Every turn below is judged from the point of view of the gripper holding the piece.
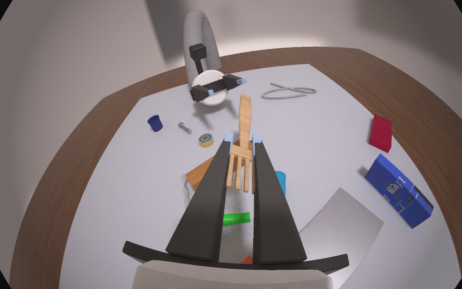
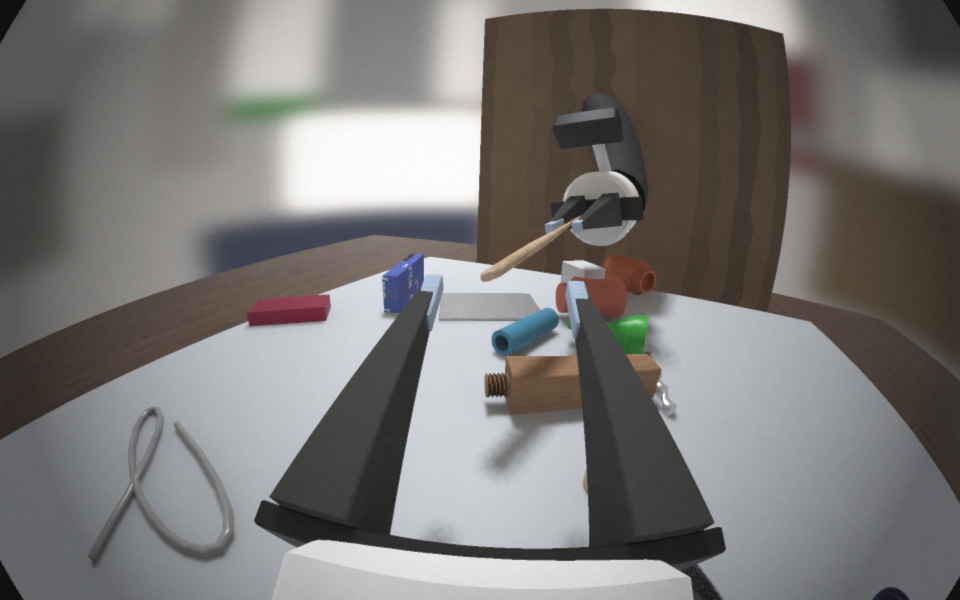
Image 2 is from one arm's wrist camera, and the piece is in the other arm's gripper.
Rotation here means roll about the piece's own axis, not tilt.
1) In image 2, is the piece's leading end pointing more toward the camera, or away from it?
toward
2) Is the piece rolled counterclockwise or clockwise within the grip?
clockwise
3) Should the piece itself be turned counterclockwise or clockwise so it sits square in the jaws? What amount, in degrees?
counterclockwise, 19°
